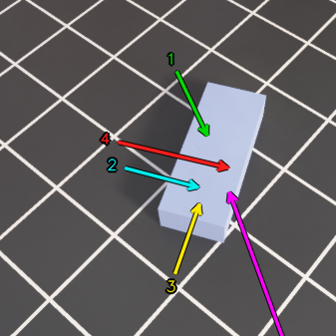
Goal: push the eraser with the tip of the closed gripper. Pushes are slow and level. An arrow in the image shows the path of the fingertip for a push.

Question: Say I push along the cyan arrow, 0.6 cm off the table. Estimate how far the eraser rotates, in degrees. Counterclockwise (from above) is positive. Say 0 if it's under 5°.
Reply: 22
